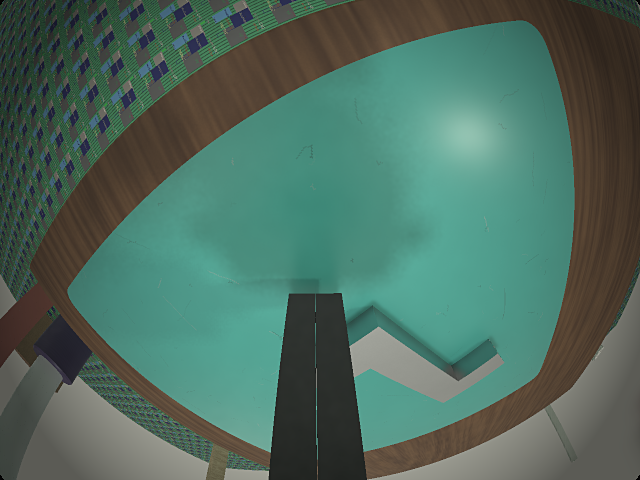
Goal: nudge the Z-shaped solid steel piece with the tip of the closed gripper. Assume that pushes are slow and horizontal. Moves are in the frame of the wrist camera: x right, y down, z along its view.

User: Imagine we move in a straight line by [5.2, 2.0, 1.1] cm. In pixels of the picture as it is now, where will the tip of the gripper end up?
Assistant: [407, 330]

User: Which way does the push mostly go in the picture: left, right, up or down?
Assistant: right

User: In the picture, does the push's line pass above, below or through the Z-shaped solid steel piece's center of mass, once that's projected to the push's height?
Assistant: Above it

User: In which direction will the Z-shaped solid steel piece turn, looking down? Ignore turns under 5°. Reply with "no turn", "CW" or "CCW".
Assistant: CW

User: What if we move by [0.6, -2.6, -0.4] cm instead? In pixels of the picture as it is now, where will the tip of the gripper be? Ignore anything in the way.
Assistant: [328, 251]

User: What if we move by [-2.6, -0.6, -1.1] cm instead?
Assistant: [256, 295]

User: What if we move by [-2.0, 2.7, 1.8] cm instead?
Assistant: [281, 339]
